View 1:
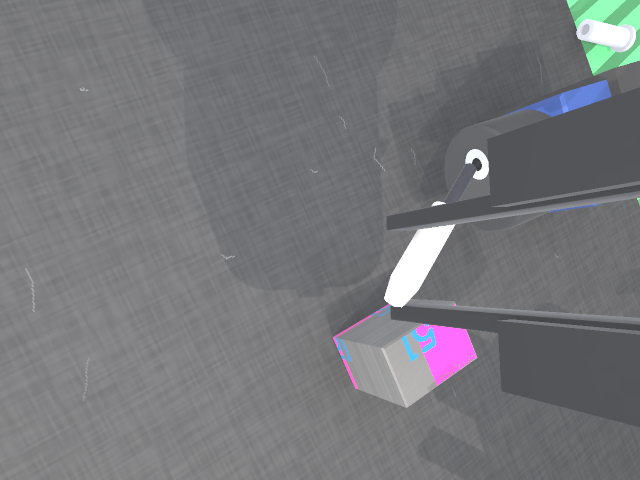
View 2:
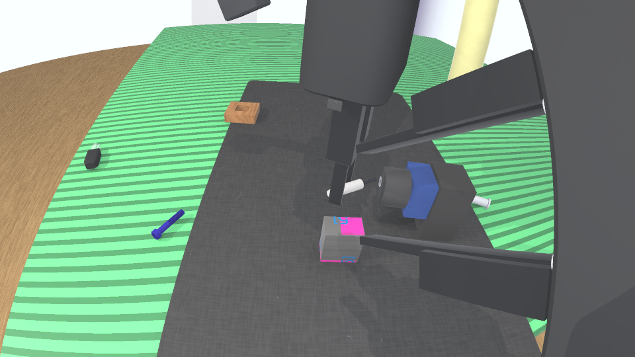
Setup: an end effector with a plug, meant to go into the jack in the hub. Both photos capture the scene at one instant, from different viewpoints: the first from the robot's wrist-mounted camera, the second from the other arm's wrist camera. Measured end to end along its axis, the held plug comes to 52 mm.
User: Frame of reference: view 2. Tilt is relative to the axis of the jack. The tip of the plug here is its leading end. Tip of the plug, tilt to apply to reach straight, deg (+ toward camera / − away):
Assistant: 29°

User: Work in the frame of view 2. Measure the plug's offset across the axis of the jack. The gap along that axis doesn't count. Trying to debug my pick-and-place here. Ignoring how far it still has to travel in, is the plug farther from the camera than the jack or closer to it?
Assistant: Closer

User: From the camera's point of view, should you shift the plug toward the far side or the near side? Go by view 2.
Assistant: The far side

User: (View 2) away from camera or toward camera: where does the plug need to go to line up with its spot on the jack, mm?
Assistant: away from camera, 1.3 mm

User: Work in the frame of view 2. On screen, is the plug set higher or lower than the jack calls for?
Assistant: higher

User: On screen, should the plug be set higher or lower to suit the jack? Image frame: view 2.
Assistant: lower

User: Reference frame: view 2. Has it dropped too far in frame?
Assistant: No

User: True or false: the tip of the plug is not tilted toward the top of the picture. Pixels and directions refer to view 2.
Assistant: False
